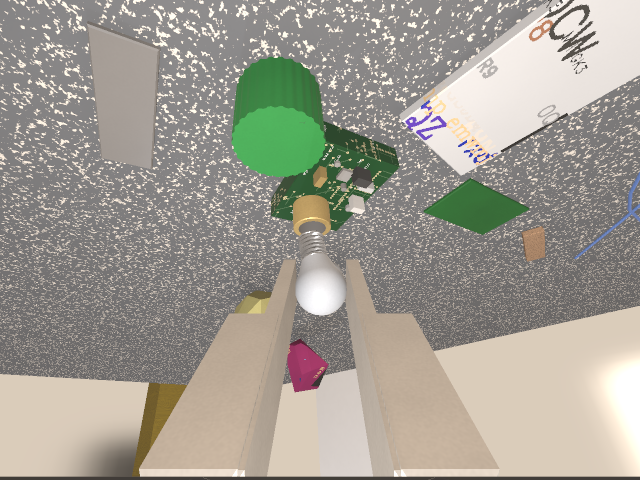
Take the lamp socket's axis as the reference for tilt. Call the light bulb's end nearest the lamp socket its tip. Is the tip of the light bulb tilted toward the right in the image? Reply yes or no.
no

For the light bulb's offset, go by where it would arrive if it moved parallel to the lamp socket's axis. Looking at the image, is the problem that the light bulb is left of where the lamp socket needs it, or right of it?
It's left of it.

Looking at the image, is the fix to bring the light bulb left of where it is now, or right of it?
The fix is to bring it right.

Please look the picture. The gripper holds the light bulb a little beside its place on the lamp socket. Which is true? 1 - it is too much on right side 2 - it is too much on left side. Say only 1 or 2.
2
